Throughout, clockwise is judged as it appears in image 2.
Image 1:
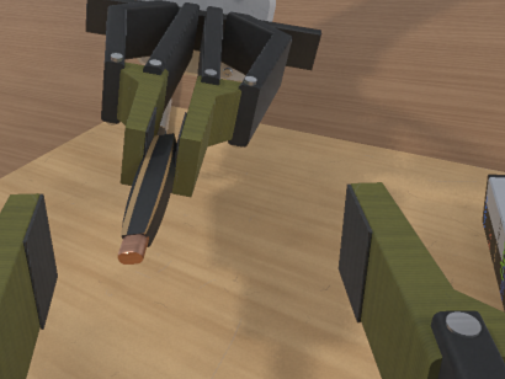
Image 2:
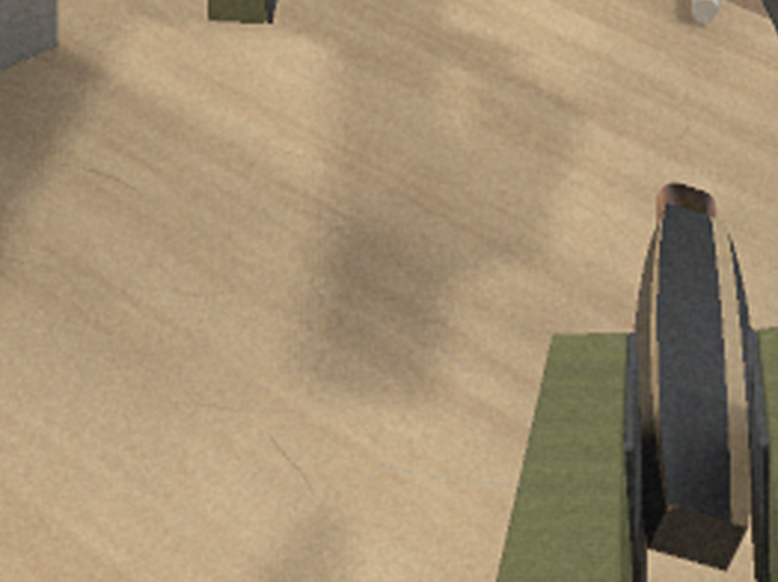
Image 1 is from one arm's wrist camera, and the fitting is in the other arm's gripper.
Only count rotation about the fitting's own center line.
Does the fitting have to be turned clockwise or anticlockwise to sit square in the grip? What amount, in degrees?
Anticlockwise, 22°
